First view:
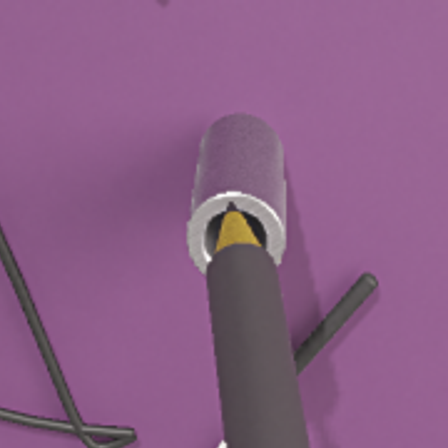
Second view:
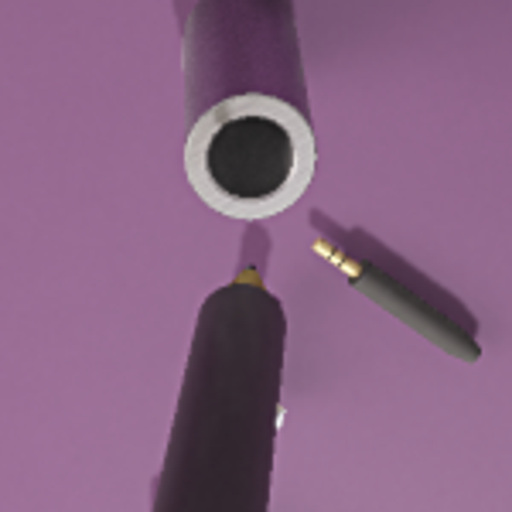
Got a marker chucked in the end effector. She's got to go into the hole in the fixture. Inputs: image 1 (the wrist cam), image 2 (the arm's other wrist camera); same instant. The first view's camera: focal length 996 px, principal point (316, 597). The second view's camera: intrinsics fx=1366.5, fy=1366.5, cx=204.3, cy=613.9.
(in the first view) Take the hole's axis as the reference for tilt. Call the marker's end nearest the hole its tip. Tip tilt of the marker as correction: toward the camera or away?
As correction, the tip should be tilted 8° away from the camera.
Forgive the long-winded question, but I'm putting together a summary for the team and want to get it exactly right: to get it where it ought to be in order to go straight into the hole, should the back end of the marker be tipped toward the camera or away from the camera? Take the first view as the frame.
Toward
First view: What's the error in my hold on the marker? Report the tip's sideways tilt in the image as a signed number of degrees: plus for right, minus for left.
-7°
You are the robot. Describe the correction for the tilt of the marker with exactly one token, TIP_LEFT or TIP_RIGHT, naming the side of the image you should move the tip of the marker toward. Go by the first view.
TIP_RIGHT
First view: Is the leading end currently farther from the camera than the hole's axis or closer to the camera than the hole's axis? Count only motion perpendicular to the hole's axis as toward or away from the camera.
closer
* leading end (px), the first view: (231, 204)
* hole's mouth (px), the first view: (235, 242)
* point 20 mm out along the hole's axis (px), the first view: (233, 278)
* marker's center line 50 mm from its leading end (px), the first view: (250, 336)
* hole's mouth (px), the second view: (251, 159)
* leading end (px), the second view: (251, 267)
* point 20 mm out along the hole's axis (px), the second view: (255, 209)
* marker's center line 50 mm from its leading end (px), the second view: (232, 379)
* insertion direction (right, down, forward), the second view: [-0.02, -0.70, 0.72]
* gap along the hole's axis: 0.0135 m
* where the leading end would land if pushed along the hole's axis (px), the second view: (248, 233)
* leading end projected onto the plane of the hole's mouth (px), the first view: (232, 182)
